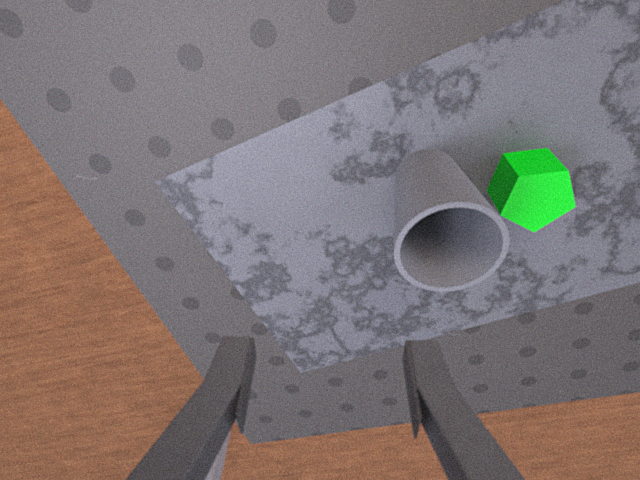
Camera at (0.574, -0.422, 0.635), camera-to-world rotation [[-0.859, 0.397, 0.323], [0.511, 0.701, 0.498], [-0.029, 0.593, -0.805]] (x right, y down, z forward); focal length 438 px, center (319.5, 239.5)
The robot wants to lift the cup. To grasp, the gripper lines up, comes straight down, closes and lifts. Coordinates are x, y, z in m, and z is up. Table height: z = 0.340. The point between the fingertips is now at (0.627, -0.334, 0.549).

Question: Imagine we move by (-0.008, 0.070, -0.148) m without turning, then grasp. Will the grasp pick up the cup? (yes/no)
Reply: yes
